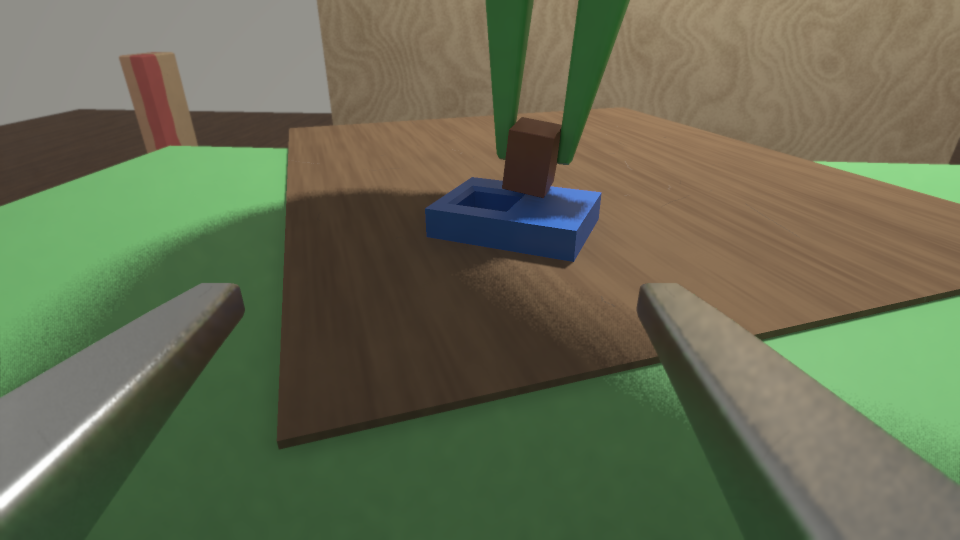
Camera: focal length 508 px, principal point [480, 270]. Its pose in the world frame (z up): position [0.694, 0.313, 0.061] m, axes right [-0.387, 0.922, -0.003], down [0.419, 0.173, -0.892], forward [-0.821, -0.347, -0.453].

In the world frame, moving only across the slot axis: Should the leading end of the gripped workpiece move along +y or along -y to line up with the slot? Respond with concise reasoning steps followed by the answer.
Move right ≈ -18.5 mm, along [-0.33, 0.94, 0.00]
Move to the far side ≈ -9.0 mm, along [-0.94, -0.33, 0.00]
y: -18.5 × 0.94 + -9.0 × -0.33 = -14.4 mm
Answer: -y
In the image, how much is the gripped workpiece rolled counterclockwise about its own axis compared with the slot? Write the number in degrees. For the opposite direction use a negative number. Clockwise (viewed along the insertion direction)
3
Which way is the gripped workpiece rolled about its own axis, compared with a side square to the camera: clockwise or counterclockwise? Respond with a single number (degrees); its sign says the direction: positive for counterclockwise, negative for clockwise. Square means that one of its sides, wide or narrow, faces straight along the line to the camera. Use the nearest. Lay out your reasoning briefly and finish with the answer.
Across its leading end, its midline runs from [508, 180] to [548, 190]
Square to the camera, that would run from [507, 182] to [549, 188]
So it's rolled about 11° clockwise
Answer: -11
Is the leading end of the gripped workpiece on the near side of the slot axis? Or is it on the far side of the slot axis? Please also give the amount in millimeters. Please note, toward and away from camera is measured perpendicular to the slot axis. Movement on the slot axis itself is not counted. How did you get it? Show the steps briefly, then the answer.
Leading end at [528, 185], slot at [488, 197]
Gap along the axis ≈ 3.3 mm
Pushed straight in, it lands at [528, 192]
Its miss has a component of 6.1 px to the far side
Scale that way ≈ 0.68 px/mm
Offset = 6.1 / 0.68 = 9.0 mm
Answer: 9.0 mm to the far side
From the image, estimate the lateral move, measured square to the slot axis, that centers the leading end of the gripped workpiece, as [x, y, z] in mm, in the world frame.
[14.7, -14.4, 0.0]
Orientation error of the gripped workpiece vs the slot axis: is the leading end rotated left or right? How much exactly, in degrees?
6° left
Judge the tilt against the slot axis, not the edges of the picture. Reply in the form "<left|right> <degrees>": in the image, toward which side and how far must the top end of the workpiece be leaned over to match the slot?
left 6
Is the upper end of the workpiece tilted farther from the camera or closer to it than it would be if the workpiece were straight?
closer
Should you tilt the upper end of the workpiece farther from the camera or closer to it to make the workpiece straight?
farther
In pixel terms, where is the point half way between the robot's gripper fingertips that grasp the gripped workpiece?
[533, 161]
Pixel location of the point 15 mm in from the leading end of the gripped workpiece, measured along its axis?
[532, 155]
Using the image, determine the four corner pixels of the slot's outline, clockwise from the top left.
[453, 202], [474, 187], [522, 193], [504, 209]
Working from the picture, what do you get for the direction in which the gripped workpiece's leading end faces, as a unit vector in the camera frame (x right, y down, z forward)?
[-0.09, 0.82, 0.56]
